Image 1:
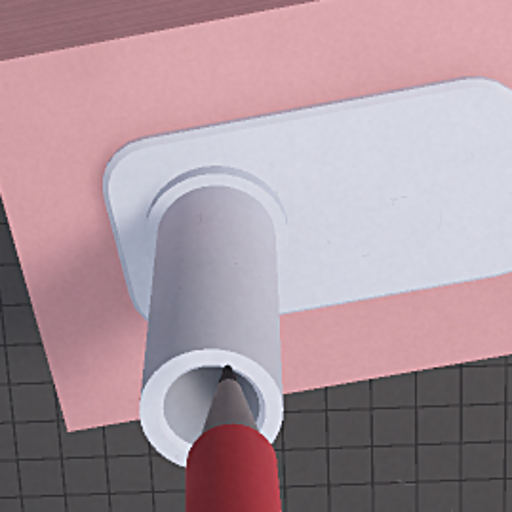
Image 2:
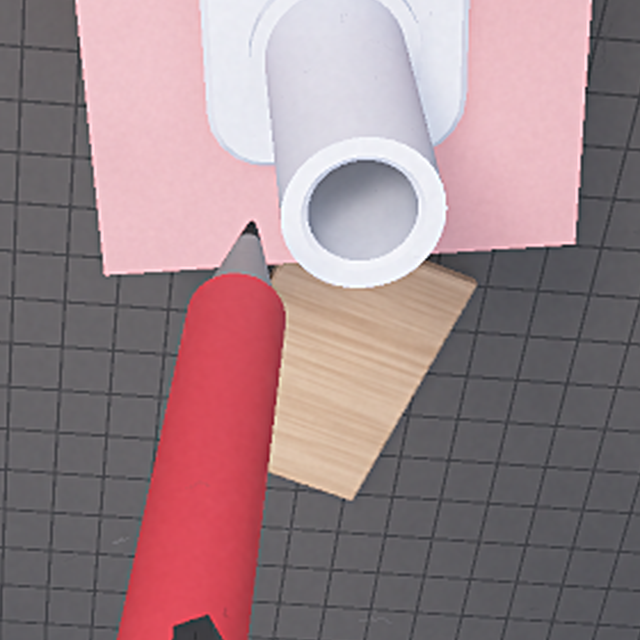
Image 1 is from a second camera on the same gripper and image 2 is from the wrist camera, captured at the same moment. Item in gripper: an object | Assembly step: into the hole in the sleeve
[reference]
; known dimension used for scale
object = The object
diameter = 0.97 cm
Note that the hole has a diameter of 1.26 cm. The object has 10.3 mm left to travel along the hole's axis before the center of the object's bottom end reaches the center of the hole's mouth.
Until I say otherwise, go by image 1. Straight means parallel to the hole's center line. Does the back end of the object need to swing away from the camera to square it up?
Yes

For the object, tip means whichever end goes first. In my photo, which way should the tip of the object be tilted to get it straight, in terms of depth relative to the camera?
Toward the camera

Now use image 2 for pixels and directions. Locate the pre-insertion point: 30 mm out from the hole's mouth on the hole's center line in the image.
[387, 352]

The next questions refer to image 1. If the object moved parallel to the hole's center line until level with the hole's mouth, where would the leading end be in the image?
[228, 321]

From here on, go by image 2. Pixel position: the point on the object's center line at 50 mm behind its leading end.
[210, 472]

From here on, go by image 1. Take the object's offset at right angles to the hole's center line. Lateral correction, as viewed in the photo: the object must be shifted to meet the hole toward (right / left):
Left

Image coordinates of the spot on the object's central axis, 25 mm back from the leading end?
[232, 483]

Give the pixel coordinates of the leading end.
[227, 368]

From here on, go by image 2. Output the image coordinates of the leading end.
[252, 225]

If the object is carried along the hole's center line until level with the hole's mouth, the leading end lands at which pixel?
[248, 182]

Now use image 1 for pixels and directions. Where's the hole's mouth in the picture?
[211, 411]

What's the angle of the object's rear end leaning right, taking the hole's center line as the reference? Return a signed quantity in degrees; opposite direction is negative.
1

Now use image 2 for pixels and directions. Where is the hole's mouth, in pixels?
[363, 214]

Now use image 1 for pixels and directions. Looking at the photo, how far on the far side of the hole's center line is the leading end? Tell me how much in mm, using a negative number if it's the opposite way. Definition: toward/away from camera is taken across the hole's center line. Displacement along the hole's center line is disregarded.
-13.5
